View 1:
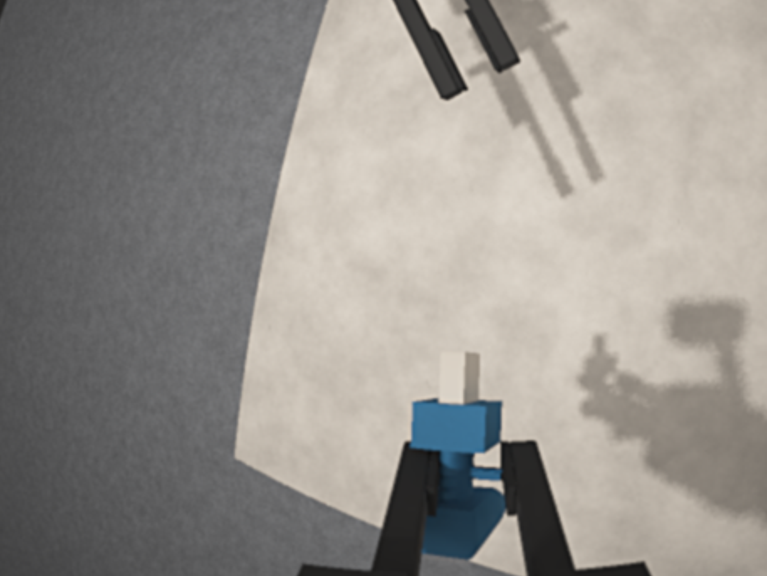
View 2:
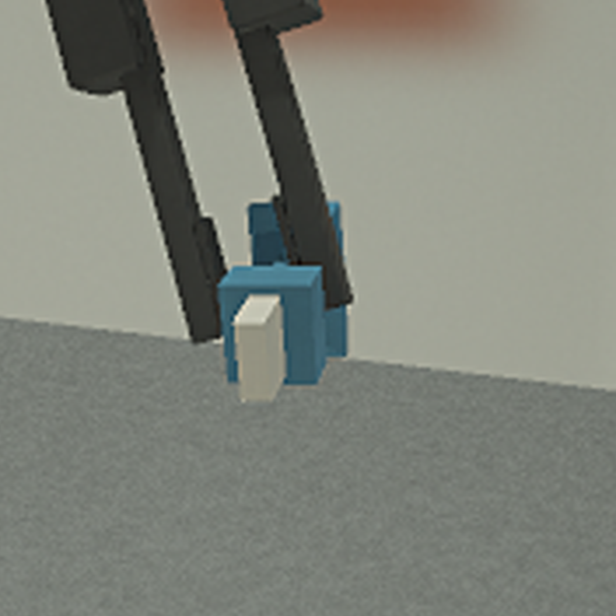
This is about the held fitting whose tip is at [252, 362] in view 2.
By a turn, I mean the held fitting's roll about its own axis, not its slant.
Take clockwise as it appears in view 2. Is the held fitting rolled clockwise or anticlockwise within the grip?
Clockwise

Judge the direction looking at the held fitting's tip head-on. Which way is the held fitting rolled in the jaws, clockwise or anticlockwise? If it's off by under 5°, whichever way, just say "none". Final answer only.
Clockwise
